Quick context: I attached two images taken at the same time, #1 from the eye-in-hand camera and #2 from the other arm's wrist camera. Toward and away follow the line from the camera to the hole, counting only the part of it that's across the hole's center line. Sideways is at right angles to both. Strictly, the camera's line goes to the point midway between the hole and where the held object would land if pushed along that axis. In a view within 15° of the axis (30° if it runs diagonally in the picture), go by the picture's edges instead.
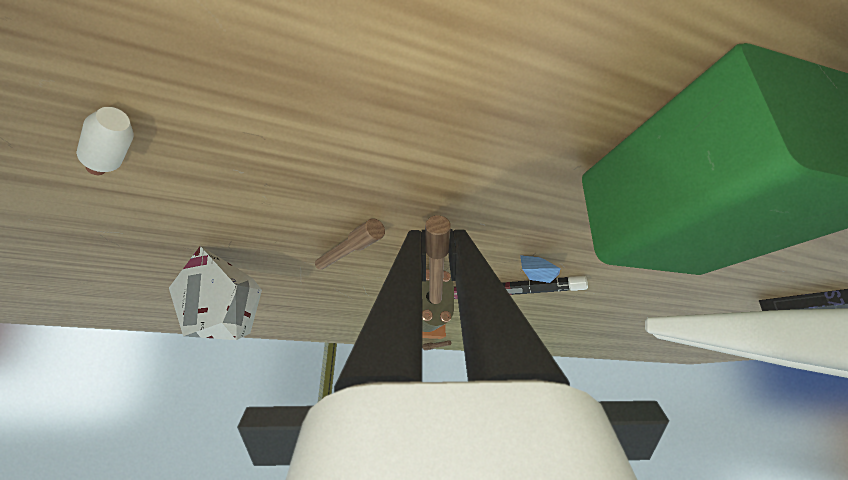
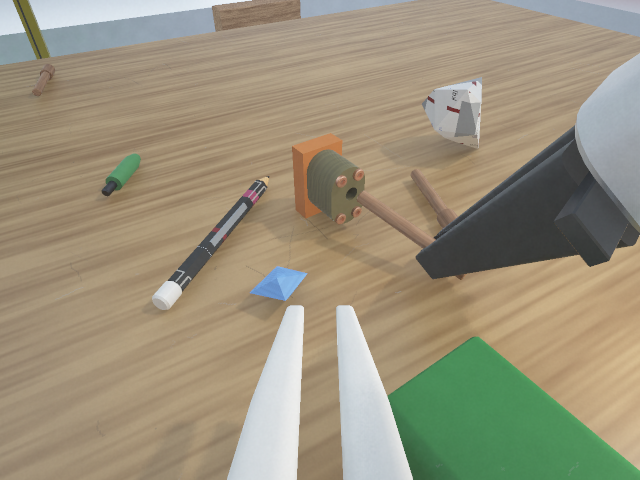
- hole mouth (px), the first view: (432, 296)
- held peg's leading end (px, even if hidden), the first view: (435, 298)
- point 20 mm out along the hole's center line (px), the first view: (442, 287)
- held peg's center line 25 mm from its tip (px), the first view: (436, 275)
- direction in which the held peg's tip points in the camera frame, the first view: [0.01, 0.60, 0.80]
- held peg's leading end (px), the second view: (360, 195)
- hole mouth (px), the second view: (351, 193)
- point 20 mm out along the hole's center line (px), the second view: (376, 212)
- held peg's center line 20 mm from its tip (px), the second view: (391, 217)
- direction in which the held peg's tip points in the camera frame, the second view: [-0.75, -0.58, 0.33]
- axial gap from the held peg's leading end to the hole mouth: 7.1 mm
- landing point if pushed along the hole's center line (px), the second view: (351, 189)
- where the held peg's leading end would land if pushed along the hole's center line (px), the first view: (432, 301)
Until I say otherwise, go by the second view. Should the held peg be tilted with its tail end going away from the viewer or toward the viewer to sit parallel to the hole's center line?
toward
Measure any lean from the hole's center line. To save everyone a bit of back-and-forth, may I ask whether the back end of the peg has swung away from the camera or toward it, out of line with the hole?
Away
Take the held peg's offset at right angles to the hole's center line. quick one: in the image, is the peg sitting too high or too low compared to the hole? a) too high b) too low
a
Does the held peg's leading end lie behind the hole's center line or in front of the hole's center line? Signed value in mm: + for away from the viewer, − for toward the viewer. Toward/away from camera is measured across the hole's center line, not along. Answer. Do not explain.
-2.0
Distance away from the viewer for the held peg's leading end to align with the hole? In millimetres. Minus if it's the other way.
2.0
